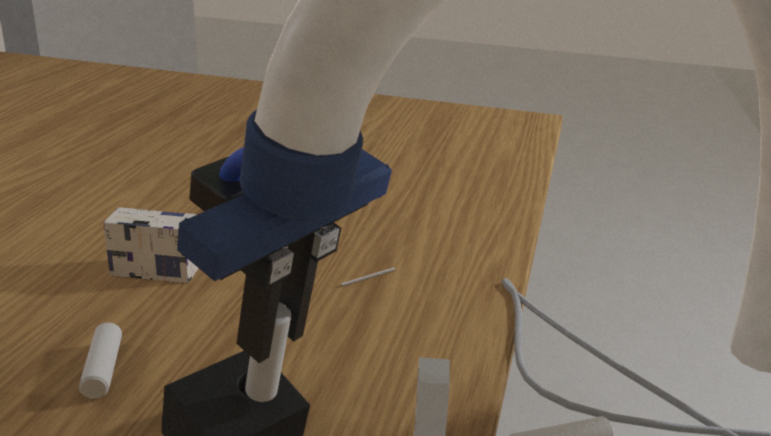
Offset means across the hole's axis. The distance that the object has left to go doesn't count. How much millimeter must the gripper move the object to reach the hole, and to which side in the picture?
5.9 mm to the left
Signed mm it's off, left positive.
-5.9 mm
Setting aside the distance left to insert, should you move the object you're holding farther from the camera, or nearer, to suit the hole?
Farther
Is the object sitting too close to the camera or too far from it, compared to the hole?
Too close
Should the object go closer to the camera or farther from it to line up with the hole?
Farther
